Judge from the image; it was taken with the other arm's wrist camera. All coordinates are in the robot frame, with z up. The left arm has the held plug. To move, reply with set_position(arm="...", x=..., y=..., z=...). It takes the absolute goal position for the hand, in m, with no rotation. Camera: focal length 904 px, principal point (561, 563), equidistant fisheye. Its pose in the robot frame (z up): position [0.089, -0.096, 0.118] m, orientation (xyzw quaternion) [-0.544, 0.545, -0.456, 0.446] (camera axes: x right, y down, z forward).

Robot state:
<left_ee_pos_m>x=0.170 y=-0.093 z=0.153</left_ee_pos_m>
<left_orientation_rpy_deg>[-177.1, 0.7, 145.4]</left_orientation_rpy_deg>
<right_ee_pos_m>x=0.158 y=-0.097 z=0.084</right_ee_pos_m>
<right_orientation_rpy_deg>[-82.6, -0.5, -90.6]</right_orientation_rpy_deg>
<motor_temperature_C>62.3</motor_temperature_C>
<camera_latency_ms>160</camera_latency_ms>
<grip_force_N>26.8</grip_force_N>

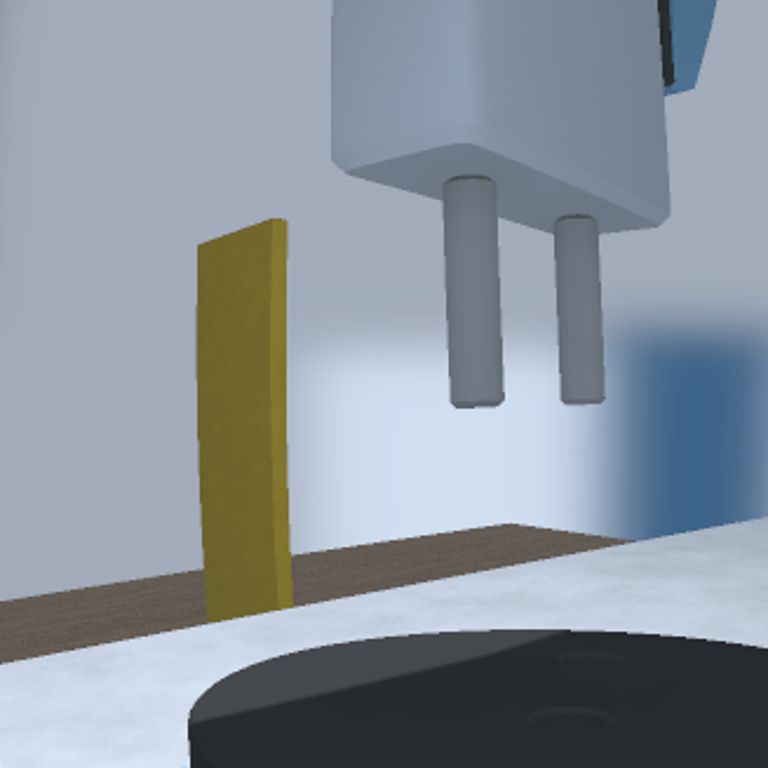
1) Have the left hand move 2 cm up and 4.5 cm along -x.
set_position(arm="left", x=0.125, y=-0.093, z=0.173)
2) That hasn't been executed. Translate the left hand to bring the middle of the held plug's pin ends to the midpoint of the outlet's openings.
set_position(arm="left", x=0.154, y=-0.097, z=0.133)
